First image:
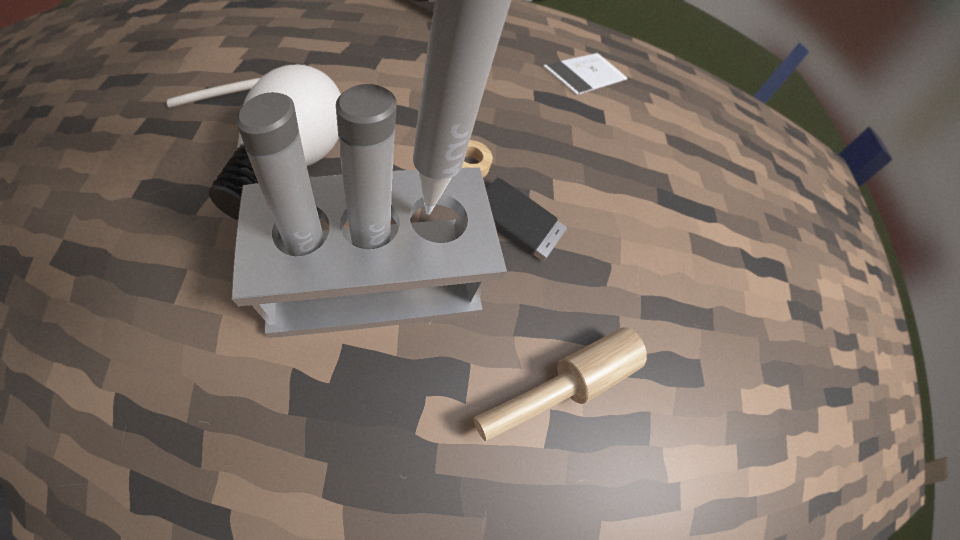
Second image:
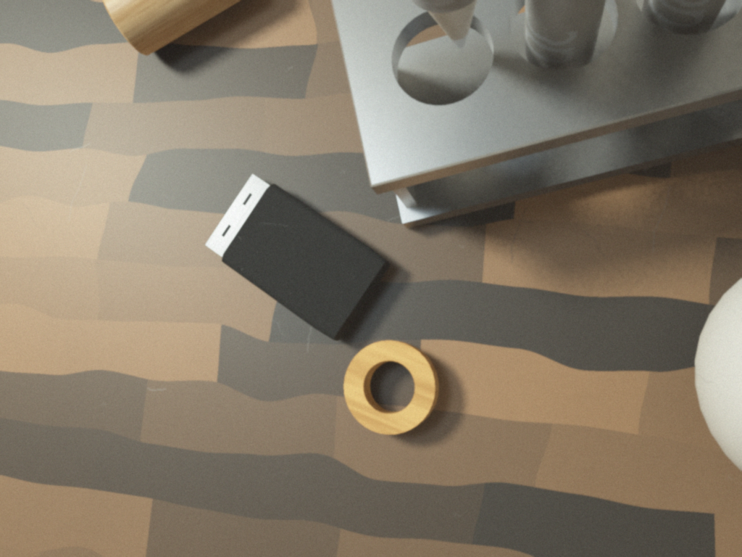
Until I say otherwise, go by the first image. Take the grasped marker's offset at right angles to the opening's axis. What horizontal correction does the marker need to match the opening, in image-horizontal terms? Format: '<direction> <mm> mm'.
right 4.1 mm

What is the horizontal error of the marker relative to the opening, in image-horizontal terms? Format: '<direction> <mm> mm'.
left 4.1 mm

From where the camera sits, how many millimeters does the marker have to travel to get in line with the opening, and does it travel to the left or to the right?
4.1 mm, to the right

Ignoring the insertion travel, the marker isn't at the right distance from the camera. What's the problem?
It's too close to the camera.
